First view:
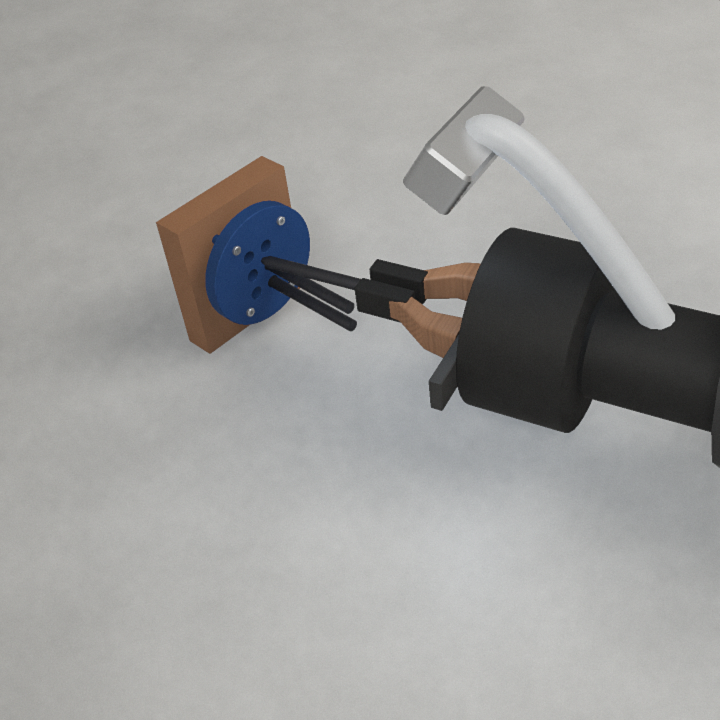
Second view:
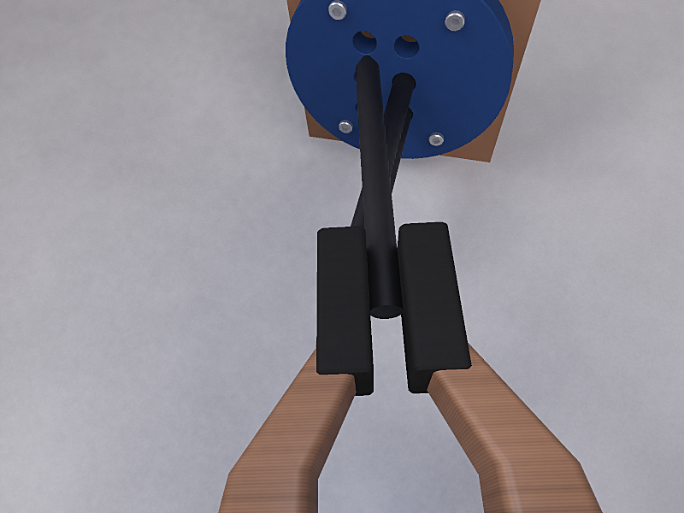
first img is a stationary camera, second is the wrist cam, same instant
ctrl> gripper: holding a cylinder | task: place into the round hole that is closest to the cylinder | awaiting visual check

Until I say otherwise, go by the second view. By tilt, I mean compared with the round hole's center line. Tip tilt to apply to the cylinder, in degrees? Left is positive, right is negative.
-15°

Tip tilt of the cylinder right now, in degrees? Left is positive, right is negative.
+15°

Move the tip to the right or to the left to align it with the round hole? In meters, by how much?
Left, 0.0020 m

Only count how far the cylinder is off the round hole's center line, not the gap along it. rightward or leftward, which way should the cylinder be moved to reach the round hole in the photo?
leftward

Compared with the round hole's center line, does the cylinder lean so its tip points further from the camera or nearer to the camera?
Further

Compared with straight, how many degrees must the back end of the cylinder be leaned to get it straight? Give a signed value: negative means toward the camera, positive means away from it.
+5°

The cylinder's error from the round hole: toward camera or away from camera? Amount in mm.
Toward camera, 1.2 mm.

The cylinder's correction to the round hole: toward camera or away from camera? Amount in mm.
Away from camera, 1.2 mm.
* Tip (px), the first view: (262, 260)
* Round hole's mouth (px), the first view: (249, 257)
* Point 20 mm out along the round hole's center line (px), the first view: (276, 272)
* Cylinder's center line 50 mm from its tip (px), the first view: (350, 282)
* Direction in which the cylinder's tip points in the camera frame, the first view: [-0.88, -0.25, 0.39]
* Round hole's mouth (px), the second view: (364, 43)
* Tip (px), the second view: (366, 60)
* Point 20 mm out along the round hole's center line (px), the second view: (346, 91)
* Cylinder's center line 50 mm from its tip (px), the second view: (378, 212)
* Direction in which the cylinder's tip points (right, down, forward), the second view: [-0.02, -0.86, 0.52]
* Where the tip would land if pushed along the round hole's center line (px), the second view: (372, 42)
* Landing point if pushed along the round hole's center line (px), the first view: (252, 254)
